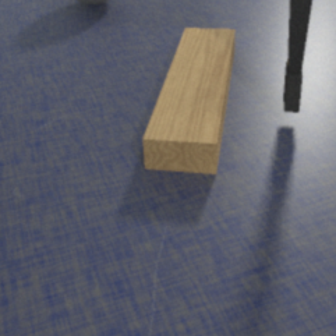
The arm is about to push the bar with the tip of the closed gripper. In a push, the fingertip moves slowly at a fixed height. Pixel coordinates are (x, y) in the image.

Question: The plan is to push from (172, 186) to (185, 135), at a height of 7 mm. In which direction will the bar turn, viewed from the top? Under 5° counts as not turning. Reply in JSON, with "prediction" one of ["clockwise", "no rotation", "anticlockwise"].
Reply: {"prediction": "no rotation"}
